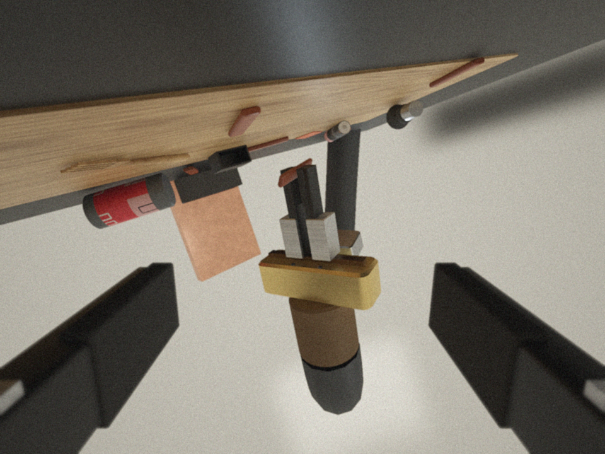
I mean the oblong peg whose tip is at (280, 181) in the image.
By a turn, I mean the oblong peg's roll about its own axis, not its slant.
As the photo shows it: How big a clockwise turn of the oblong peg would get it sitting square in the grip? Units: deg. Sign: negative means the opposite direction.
-29.1

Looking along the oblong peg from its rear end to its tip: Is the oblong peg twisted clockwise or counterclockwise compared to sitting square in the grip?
Counterclockwise
